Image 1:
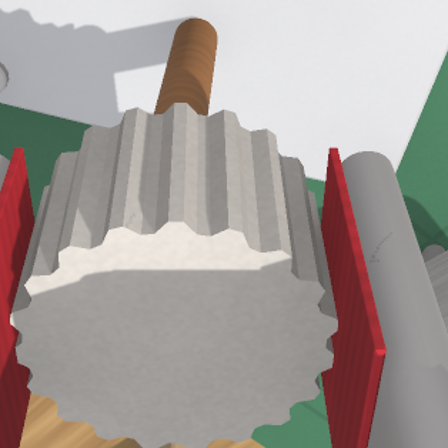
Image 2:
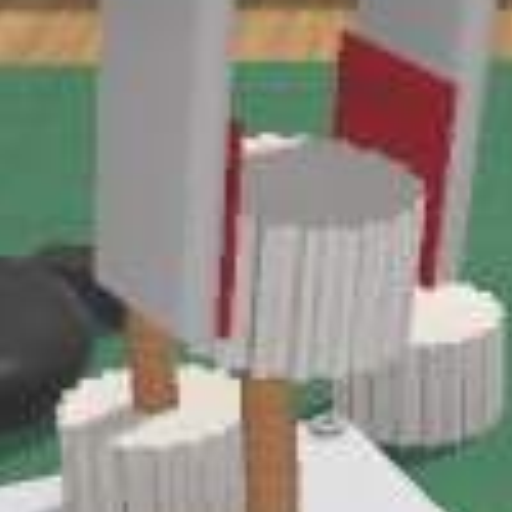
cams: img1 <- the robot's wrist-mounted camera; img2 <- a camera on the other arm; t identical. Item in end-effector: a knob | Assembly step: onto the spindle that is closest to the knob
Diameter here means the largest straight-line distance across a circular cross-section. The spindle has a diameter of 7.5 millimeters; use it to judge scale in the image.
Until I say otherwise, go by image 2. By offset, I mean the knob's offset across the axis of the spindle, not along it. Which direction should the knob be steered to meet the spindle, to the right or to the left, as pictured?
It should be steered to the left.
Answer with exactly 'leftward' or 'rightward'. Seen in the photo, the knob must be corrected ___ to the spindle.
leftward
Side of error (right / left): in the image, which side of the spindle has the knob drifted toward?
Right
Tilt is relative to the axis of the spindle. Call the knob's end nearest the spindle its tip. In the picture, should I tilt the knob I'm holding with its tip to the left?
No
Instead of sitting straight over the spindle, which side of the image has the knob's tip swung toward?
Left
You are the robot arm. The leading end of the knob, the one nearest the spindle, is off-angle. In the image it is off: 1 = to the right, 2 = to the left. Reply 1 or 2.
2
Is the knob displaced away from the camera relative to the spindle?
No
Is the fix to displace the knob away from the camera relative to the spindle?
Yes
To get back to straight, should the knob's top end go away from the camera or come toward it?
Away
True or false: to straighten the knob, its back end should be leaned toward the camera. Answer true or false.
false
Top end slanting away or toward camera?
toward
